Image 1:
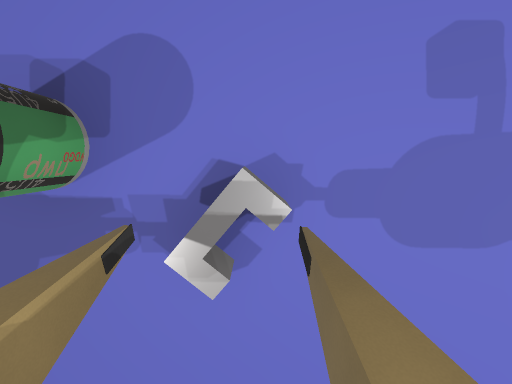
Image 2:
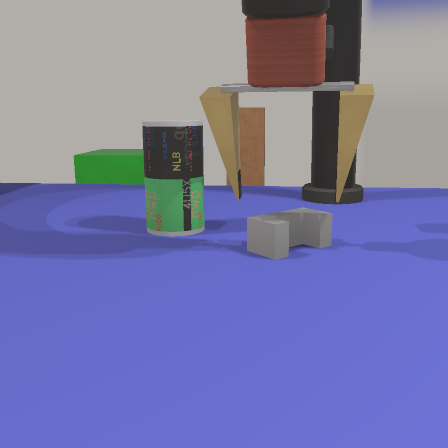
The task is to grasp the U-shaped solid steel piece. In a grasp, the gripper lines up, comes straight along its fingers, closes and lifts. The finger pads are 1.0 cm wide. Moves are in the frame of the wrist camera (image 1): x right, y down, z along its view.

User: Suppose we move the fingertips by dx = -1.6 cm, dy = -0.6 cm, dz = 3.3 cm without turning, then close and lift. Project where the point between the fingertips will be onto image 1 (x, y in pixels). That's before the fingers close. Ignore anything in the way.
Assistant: (201, 215)

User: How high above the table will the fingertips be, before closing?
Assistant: 1.4 cm

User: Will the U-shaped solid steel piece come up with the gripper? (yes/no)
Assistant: no

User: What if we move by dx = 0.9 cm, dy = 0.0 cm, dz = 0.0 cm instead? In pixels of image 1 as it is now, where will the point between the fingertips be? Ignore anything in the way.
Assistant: (232, 232)

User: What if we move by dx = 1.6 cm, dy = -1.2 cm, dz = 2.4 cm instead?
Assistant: (247, 207)

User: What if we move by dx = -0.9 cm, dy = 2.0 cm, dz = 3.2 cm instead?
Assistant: (211, 253)

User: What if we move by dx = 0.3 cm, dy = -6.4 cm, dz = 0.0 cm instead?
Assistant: (220, 117)
